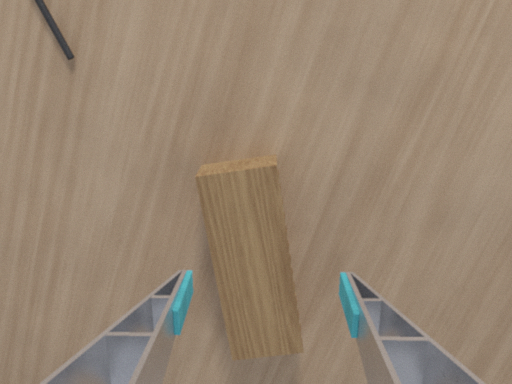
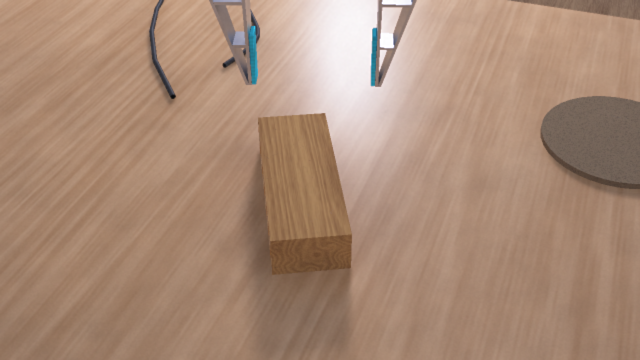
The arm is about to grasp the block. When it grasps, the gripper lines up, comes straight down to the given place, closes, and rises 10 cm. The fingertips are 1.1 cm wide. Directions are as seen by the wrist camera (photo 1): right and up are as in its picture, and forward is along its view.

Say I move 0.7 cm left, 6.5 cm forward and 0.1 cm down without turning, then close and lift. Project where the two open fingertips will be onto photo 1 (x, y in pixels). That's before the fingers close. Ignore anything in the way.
(196, 259) and (305, 260)

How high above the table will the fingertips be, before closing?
1.1 cm

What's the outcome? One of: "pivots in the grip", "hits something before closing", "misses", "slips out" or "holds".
holds

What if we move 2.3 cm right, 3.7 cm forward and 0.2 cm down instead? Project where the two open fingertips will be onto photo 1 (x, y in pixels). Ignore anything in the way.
(247, 270) and (369, 272)

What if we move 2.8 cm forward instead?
(201, 269) and (328, 271)

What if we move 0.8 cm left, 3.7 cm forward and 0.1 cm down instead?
(188, 268) and (310, 269)
